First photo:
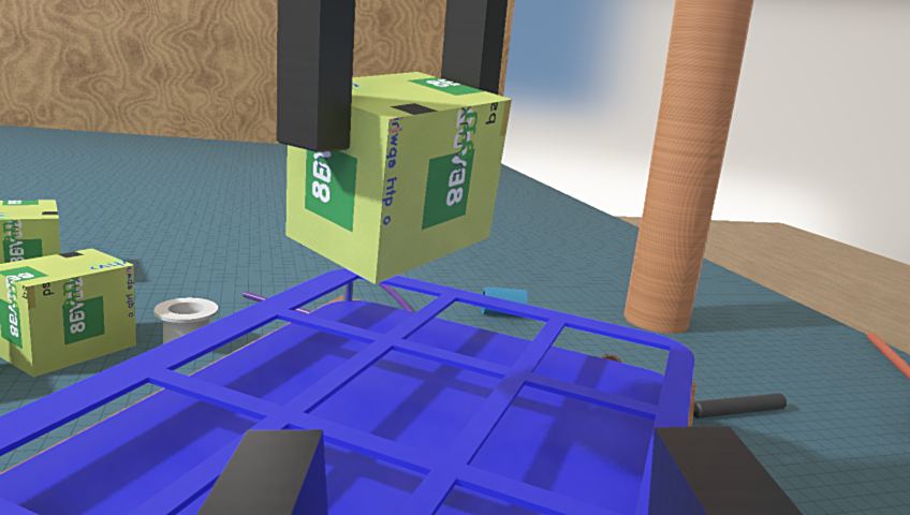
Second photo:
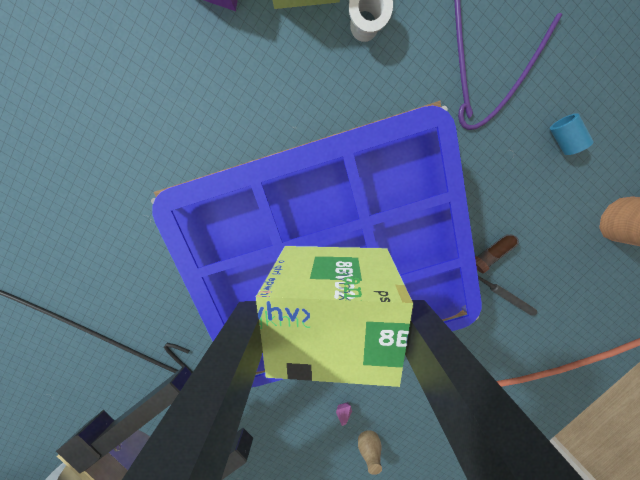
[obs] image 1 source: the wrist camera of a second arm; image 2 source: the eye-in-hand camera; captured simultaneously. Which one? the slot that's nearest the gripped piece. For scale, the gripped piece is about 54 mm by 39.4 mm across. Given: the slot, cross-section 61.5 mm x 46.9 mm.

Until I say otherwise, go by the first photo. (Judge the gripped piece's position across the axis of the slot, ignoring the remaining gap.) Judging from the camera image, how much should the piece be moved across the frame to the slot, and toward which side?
11.5 mm toward the right

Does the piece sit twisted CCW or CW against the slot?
It sits twisted 17° CW.

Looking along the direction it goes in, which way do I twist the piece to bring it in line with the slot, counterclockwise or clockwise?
Twist it 17° counterclockwise.

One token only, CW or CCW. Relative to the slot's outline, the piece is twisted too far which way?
CW

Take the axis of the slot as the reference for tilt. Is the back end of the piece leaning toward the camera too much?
Yes

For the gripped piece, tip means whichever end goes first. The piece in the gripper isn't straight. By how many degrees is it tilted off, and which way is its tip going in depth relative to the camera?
10°, tip away from the camera

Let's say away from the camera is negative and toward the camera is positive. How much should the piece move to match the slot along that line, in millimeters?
+5.8 mm
